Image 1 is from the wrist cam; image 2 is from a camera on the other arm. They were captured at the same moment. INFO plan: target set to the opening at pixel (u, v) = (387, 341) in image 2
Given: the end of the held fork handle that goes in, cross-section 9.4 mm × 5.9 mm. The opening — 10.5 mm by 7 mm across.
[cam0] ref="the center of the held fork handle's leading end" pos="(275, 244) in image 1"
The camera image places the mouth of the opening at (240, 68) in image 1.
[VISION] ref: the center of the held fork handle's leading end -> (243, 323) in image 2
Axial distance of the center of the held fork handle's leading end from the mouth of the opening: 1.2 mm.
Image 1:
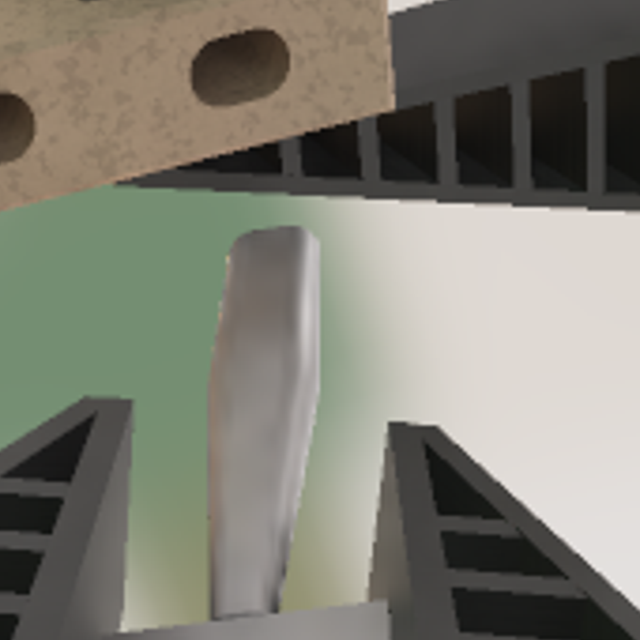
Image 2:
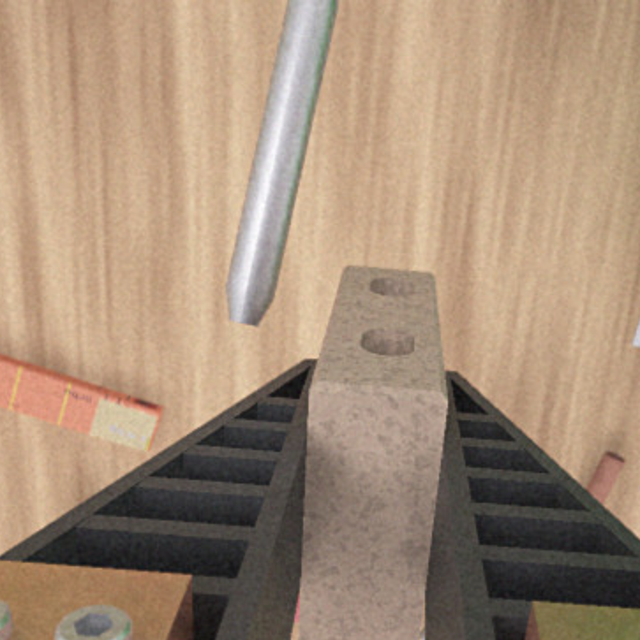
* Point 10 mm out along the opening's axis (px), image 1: (276, 98)
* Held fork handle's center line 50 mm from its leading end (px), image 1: (259, 429)
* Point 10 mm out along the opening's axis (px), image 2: (394, 266)
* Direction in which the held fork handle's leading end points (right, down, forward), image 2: [-0.23, 0.97, 0.06]
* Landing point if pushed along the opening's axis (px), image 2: (243, 332)
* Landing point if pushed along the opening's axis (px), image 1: (271, 240)
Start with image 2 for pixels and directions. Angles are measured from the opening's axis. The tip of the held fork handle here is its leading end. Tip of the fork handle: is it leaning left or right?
Left.
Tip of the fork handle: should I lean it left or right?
Right.
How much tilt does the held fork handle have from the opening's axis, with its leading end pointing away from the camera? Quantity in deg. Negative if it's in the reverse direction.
-21
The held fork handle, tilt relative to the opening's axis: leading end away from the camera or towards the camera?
Towards
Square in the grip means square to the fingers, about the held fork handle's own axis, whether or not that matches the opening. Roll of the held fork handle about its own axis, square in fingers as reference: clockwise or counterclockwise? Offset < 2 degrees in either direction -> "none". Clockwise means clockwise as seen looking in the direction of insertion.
Counterclockwise
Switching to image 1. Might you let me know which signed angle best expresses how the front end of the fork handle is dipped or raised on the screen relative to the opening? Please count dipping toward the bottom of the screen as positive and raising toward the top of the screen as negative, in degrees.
+5°
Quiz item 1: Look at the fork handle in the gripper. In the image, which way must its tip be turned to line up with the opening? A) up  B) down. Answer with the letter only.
A
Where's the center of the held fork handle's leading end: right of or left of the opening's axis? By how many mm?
Right, 3.5 mm
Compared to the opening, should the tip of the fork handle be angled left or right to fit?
Left.
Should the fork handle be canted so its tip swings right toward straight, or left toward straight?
Left
